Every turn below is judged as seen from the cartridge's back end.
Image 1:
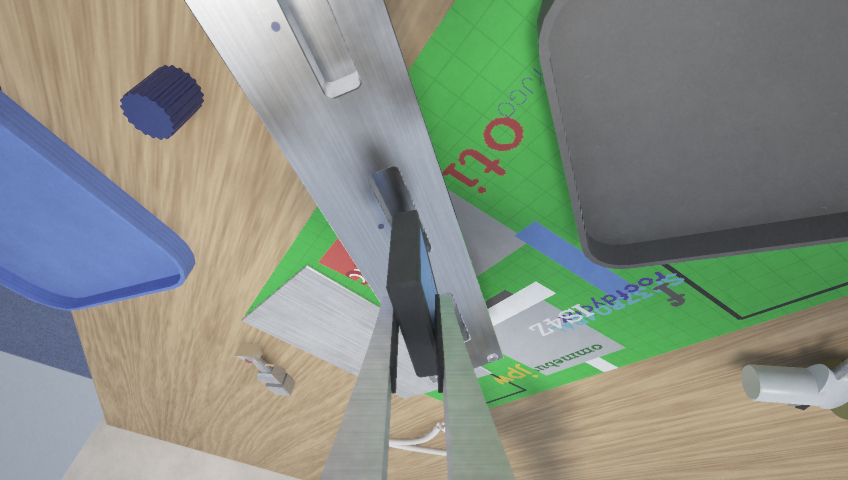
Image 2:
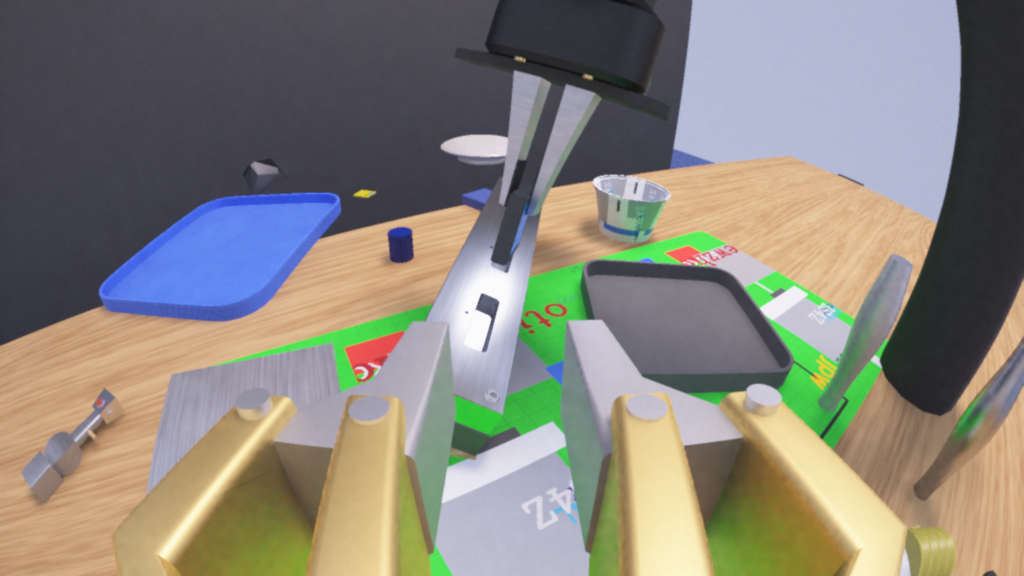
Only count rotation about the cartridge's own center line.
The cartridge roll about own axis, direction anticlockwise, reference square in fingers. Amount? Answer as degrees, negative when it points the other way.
12
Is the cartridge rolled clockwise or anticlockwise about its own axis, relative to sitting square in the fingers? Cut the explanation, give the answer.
Anticlockwise
